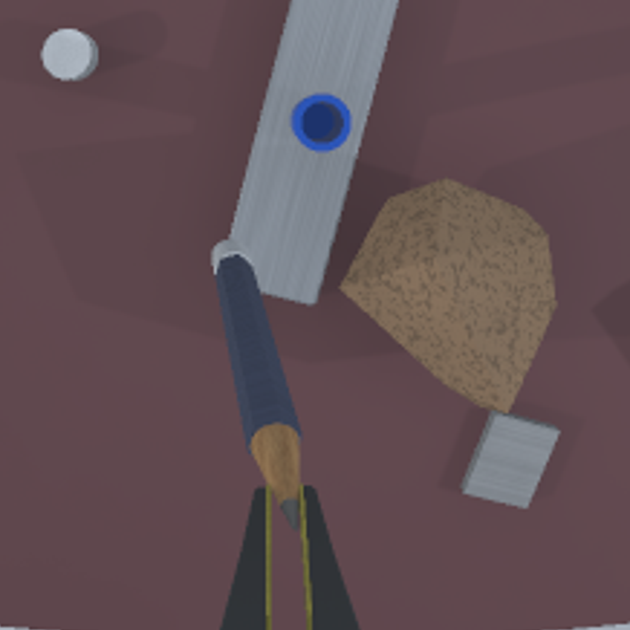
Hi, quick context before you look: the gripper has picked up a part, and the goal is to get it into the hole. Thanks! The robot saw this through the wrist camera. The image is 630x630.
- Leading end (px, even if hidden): [230, 255]
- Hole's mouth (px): [322, 122]
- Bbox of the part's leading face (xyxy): [215, 241, 244, 269]
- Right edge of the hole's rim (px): [343, 122]
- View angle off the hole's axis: 3°
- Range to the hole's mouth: 24.9 cm
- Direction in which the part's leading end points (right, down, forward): [-0.16, -0.39, 0.91]
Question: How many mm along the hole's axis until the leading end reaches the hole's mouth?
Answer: Unclear from nearly end-on: probably 15 to 41 mm. A side view would help.
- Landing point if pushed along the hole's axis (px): [233, 244]
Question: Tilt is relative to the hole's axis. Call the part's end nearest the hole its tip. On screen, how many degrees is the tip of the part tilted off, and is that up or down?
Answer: 12°, up
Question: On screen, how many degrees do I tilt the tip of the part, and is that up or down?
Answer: 12°, down
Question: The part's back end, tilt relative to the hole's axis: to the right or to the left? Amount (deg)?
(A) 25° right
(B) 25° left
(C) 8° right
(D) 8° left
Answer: C
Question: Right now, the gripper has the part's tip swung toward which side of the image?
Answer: Left
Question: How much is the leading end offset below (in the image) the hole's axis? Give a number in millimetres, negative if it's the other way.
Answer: 37.0
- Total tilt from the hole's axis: 14°
